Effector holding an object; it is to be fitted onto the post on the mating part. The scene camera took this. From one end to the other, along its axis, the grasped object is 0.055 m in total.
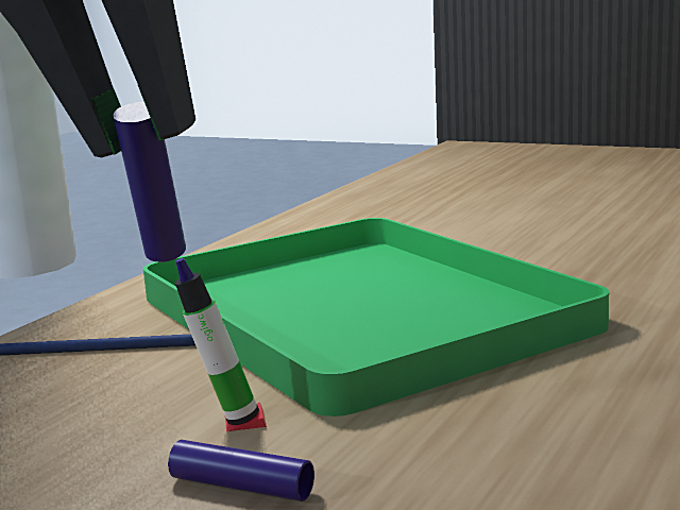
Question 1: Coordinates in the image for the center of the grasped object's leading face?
[165, 250]
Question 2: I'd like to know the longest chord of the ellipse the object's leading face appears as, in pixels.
42
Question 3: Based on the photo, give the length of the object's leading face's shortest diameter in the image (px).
22
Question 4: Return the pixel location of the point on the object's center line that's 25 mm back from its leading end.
[152, 191]
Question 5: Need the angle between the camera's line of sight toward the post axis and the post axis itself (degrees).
75
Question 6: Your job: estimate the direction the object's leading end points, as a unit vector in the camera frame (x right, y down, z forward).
[0.08, 0.82, 0.56]
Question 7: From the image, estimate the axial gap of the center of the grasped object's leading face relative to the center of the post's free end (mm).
18.2
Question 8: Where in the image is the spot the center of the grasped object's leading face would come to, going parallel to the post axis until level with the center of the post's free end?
[184, 295]
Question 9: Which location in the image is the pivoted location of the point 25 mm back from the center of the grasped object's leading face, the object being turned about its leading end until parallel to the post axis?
[139, 186]
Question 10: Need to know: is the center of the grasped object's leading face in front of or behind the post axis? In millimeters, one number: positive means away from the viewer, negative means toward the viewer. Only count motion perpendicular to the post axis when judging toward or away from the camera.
-50.0
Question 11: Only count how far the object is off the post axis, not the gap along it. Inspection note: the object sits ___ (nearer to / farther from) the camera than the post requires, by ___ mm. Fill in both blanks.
Nearer to, 50.0 mm
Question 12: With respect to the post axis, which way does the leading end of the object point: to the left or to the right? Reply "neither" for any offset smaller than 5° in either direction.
left
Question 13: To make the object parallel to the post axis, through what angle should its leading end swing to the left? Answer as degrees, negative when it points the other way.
-9
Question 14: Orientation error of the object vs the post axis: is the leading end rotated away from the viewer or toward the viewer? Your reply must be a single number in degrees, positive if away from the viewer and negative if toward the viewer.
+19
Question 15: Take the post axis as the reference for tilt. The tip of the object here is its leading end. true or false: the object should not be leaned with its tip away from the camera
true
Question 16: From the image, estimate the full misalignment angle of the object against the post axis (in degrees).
21
